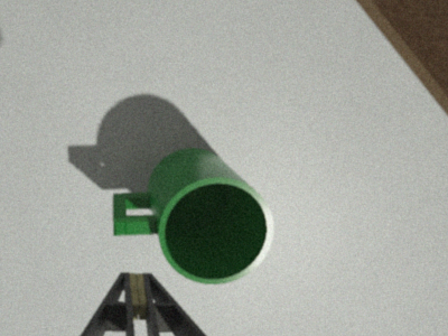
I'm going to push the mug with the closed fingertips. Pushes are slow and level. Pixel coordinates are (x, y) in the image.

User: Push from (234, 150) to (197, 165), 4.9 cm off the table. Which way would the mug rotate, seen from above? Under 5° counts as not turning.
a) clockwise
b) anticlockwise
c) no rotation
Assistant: b
